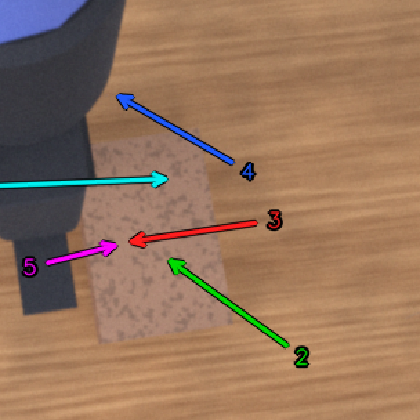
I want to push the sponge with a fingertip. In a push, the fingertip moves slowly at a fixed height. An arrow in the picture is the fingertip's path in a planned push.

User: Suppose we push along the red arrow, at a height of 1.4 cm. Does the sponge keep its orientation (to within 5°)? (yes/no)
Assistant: yes
